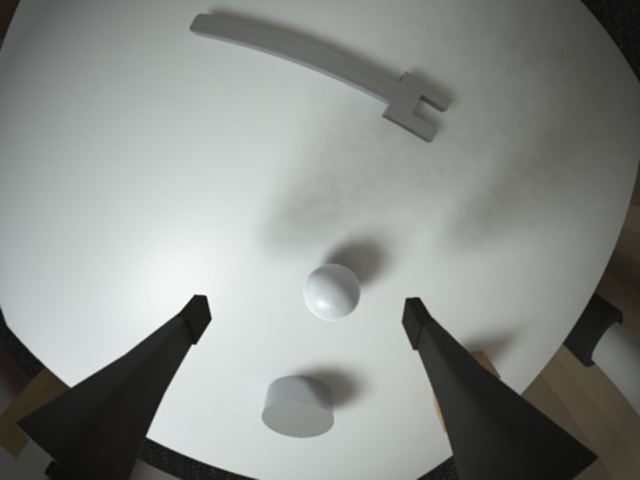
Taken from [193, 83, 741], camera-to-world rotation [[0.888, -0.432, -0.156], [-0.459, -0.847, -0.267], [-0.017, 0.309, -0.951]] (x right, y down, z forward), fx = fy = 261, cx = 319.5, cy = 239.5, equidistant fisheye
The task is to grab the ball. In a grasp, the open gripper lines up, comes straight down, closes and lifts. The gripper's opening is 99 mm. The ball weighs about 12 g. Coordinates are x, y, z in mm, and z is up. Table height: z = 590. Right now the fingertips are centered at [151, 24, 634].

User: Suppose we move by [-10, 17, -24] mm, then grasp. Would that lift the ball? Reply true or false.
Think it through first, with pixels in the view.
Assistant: Open fingertips: [197, 269] and [364, 271]
Their height above the table: 20 mm
Way in: clear.
The fingers overlap it by 12 mm from their tips.
They only catch its edge, so the first finger pushes it aside.
Answer: false

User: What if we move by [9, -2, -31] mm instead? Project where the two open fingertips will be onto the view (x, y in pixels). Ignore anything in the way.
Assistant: [241, 279] and [403, 279]

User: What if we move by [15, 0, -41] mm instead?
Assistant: [252, 265] and [408, 265]
